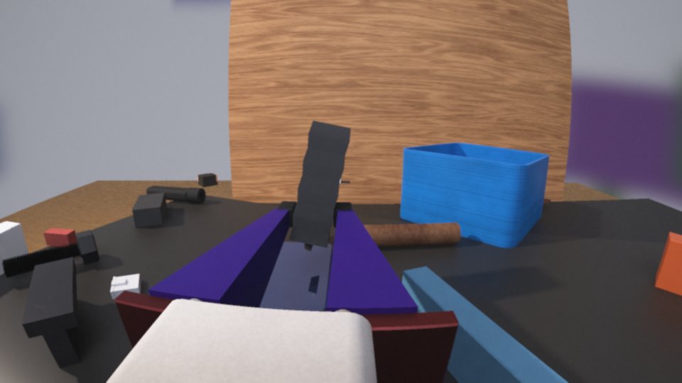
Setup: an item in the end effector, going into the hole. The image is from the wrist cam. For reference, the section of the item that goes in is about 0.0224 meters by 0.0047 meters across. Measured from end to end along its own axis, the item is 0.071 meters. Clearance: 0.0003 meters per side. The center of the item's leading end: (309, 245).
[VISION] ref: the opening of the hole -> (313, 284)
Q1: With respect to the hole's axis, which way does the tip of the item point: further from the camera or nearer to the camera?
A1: nearer
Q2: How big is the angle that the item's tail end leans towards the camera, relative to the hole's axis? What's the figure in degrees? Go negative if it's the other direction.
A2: -5
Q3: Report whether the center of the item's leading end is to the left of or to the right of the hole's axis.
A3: left
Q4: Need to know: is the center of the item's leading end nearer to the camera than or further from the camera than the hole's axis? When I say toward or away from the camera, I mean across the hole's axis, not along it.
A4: nearer
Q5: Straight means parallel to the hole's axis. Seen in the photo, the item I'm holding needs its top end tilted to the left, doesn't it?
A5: Yes
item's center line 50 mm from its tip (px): (325, 162)
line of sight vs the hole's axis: 59 deg
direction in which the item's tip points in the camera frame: [-0.20, 0.97, 0.12]
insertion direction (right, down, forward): [-0.01, 0.97, 0.23]
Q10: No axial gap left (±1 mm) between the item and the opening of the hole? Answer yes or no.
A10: no
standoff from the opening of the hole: 28.3 mm
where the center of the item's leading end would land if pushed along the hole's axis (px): (310, 286)
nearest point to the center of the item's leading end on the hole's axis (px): (312, 243)
